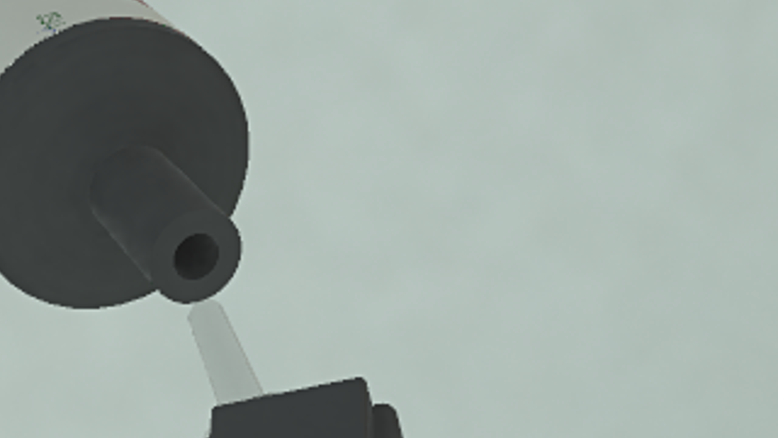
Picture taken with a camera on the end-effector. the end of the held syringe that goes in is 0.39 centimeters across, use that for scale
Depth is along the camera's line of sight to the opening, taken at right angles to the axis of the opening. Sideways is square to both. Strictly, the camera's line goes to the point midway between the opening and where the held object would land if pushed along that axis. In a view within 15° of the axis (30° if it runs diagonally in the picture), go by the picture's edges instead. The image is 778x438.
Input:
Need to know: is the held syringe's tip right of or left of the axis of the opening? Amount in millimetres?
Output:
2.8 mm left
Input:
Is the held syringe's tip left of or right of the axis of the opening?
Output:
Left
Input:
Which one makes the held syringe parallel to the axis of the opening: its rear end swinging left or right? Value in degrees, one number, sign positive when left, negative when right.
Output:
-11
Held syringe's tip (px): (206, 315)
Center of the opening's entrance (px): (196, 256)
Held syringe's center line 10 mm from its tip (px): (235, 385)
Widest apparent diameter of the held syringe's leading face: 37 px
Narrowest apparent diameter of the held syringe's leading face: 30 px
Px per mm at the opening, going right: 11.2
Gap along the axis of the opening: 9.5 mm
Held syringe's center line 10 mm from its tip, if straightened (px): (253, 369)
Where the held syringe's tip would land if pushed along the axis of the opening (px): (166, 270)
